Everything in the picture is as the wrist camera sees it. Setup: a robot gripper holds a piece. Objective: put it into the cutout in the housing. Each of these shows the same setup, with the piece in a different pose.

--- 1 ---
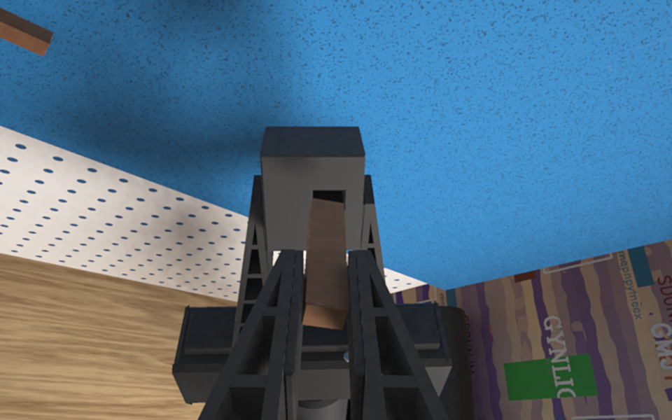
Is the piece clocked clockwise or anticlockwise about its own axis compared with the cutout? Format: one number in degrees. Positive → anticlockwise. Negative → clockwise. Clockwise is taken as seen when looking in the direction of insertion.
-10.2
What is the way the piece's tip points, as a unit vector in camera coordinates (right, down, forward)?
[-0.01, -0.51, 0.86]
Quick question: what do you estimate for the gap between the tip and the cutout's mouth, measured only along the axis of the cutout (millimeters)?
10.2

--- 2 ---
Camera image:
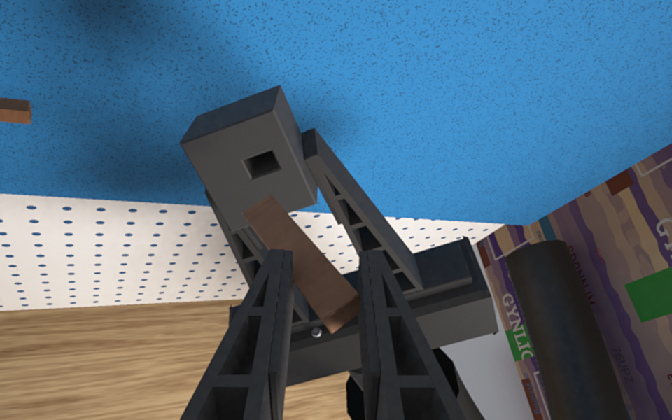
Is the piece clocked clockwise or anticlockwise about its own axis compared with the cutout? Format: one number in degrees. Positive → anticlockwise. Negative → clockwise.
1.0
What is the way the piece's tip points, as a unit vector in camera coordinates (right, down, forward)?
[-0.52, -0.50, 0.69]
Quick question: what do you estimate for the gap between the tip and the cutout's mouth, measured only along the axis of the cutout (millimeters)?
20.9

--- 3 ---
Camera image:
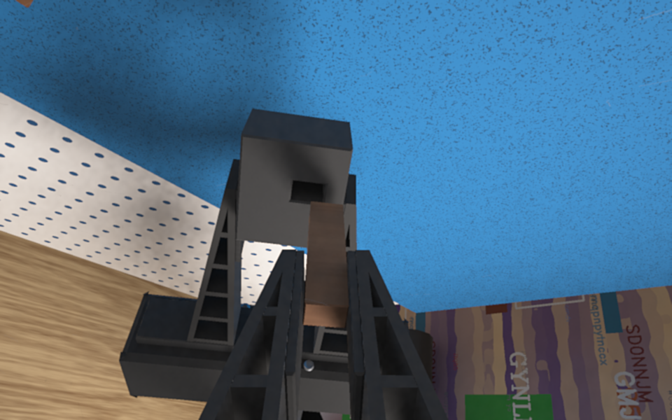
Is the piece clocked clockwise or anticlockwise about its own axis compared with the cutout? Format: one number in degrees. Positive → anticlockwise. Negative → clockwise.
1.7
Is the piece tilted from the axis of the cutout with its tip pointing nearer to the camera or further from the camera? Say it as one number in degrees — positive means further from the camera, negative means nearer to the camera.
0.0
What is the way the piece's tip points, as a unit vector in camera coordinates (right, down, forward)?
[-0.02, -0.49, 0.87]
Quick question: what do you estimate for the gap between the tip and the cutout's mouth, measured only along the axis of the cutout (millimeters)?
3.1

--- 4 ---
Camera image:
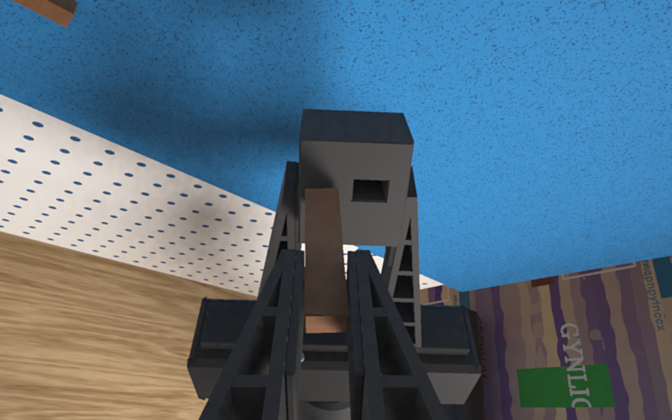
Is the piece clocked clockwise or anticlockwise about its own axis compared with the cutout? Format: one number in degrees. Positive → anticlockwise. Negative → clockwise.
1.6
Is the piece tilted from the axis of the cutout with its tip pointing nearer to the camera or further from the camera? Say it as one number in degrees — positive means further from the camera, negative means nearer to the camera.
-8.0
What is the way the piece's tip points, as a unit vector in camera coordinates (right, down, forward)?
[-0.05, -0.63, 0.78]
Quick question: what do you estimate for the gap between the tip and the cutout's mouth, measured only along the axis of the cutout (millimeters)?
0.7

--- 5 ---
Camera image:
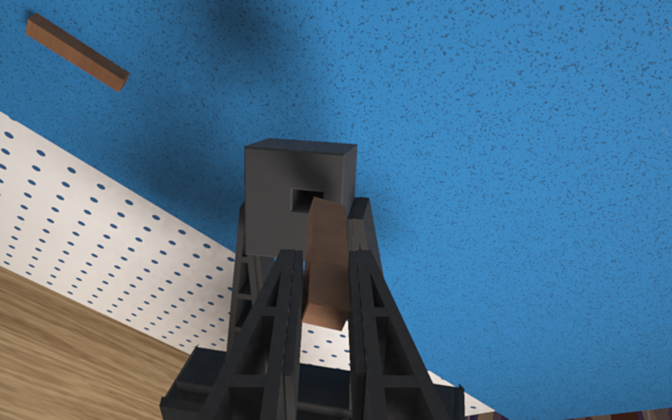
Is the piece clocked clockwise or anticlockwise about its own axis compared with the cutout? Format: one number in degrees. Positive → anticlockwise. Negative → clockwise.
-16.8
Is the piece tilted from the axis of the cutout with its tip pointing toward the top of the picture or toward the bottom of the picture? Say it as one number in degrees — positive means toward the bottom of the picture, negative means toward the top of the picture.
-15.8
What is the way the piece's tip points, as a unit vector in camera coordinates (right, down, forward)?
[-0.01, -0.51, 0.86]
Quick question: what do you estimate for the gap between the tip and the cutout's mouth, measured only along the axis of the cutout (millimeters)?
5.1

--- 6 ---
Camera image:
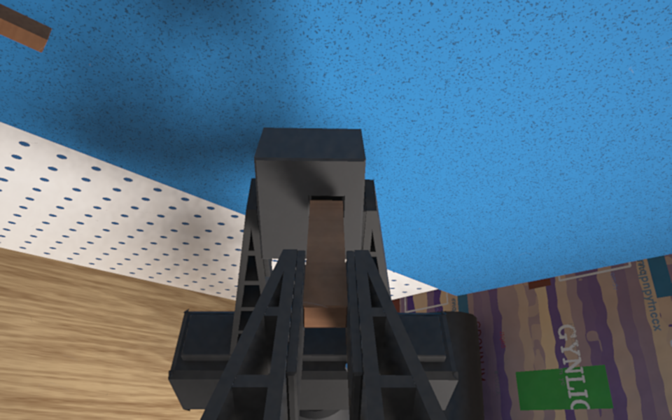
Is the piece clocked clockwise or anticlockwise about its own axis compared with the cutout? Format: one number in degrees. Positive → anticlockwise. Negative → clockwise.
0.0
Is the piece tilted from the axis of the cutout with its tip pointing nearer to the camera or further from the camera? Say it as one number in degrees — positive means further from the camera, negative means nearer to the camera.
0.0
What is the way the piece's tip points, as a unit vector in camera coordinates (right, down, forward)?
[-0.01, -0.51, 0.86]
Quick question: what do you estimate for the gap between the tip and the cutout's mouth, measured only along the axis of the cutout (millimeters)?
1.7

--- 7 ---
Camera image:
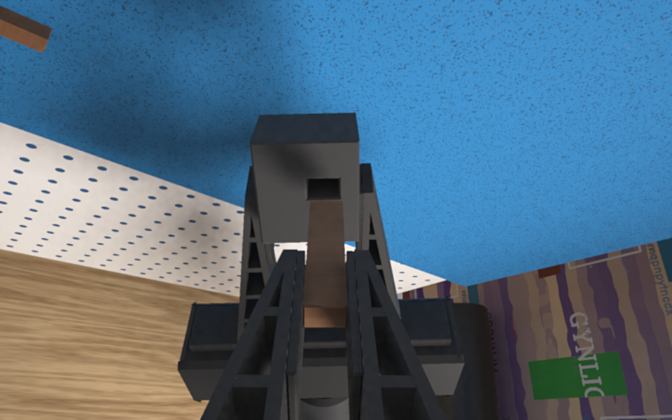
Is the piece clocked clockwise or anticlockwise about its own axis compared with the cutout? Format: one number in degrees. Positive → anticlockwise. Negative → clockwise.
-2.3
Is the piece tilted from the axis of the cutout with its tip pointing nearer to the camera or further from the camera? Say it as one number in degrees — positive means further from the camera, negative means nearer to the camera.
0.0
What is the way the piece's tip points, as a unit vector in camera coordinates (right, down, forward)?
[-0.01, -0.51, 0.86]
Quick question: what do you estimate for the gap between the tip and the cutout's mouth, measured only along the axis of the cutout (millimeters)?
6.5

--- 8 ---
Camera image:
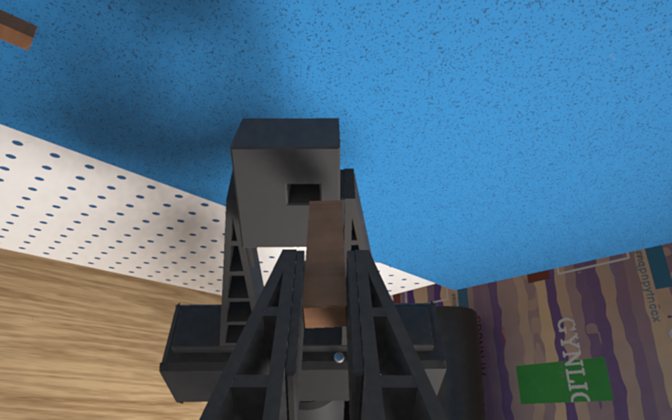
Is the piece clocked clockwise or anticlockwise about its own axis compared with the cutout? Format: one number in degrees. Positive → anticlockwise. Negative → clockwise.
2.3
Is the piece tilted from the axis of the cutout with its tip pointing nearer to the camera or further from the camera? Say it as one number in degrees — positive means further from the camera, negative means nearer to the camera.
0.0
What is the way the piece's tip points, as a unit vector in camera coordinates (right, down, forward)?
[-0.01, -0.51, 0.86]
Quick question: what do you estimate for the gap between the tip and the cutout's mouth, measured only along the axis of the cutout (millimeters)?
5.7
